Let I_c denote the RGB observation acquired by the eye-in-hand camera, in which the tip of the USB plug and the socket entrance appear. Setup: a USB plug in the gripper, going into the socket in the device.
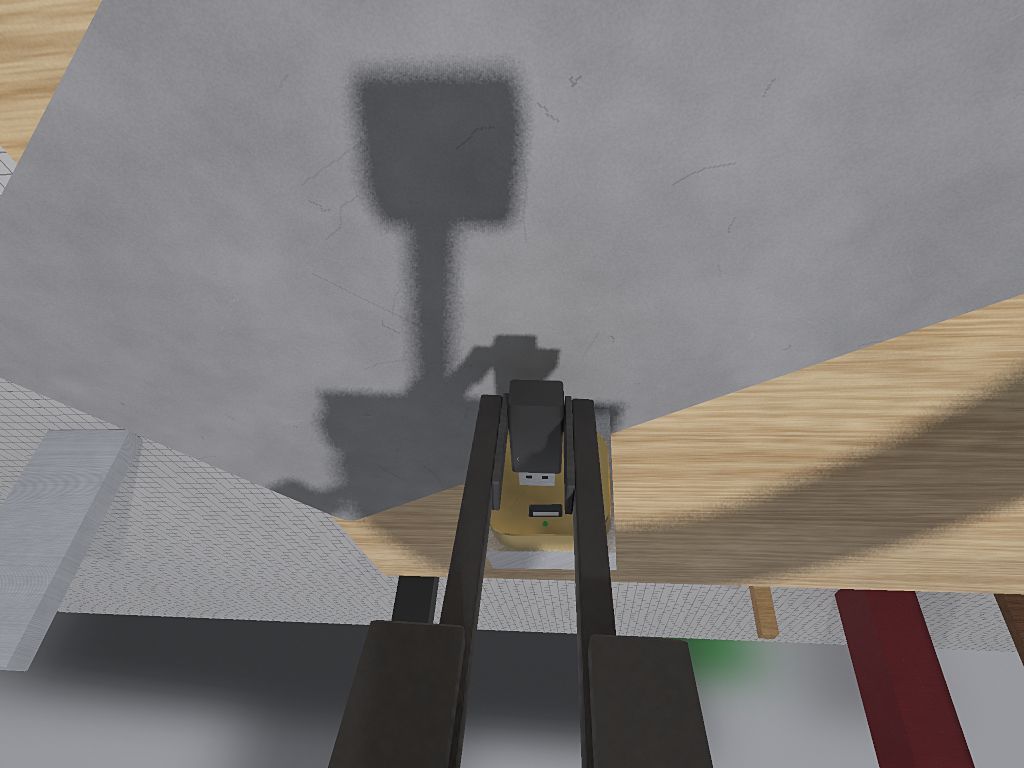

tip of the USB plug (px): (537, 480)
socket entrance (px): (545, 510)
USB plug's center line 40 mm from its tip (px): (536, 407)
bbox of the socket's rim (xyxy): [528, 504, 562, 516]
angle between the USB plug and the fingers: 74°
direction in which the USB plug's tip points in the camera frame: [0.05, 0.64, 0.77]
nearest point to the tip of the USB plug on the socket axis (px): (537, 480)
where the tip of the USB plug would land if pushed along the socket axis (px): (545, 510)
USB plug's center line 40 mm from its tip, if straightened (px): (521, 416)
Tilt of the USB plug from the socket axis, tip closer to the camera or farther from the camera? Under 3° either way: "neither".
neither
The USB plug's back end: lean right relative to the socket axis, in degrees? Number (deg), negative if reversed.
7
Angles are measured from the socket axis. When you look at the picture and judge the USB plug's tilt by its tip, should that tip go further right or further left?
The tip should go further right.
